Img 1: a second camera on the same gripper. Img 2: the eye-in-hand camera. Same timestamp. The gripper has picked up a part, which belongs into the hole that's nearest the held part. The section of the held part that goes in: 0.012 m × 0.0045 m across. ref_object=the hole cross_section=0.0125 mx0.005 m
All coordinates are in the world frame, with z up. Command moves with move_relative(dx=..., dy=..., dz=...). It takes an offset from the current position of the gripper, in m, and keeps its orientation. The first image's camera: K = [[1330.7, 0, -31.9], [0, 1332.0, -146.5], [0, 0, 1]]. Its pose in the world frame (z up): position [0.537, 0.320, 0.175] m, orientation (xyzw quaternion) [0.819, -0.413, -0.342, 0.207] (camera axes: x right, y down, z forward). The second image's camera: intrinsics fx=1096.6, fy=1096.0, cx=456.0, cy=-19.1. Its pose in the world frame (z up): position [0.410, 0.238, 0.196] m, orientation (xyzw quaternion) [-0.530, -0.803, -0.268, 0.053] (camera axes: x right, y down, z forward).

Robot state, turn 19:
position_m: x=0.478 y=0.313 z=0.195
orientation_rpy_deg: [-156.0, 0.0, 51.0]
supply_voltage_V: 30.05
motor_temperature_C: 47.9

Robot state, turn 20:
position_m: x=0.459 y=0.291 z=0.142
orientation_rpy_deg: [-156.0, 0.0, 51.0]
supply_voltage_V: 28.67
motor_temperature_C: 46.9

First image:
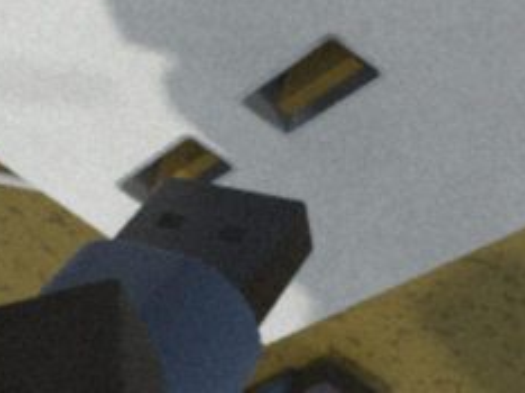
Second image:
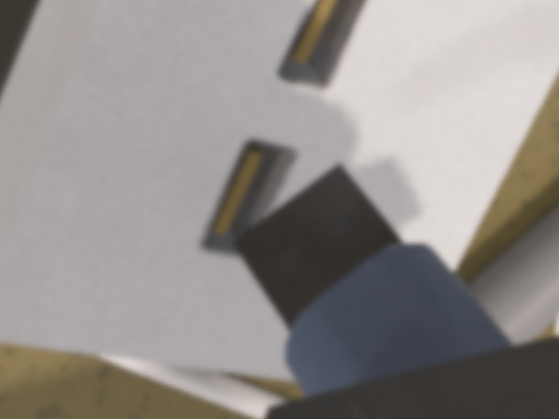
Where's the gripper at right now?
x=0.459 y=0.291 z=0.142

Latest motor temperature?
46.9 C

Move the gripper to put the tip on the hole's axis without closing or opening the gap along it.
move_relative(dx=0.005, dy=0.000, dz=0.000)
